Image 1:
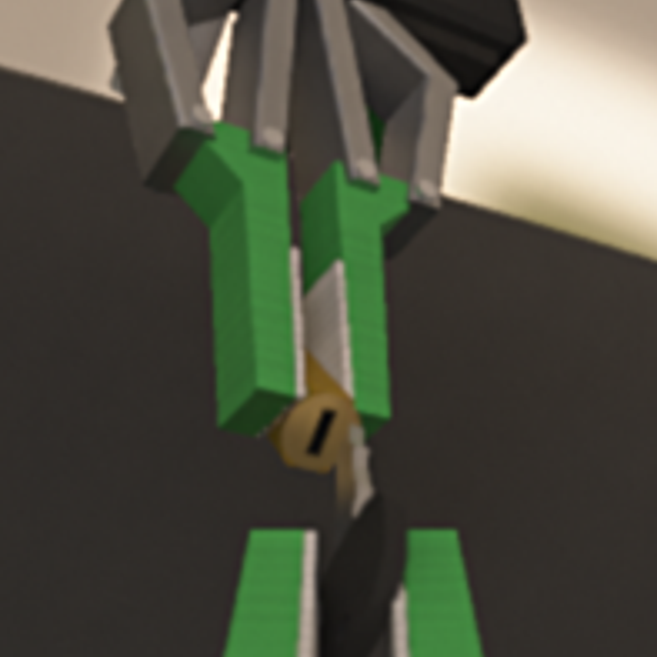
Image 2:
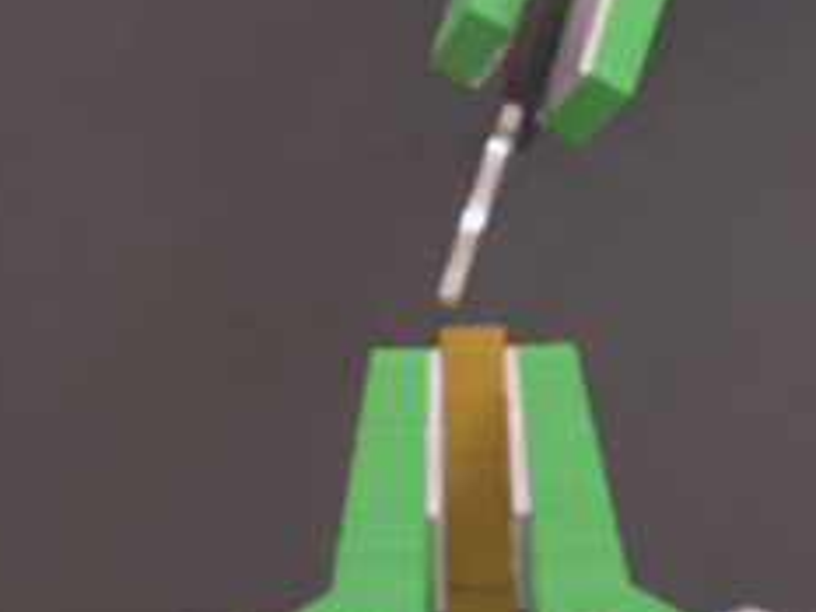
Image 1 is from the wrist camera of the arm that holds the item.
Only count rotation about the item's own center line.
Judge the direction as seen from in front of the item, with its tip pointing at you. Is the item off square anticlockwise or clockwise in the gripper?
anticlockwise

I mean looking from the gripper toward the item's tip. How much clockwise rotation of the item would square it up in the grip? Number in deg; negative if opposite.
-25

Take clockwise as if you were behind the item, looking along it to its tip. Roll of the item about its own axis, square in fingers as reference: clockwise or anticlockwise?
clockwise

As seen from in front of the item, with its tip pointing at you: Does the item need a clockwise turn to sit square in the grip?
yes
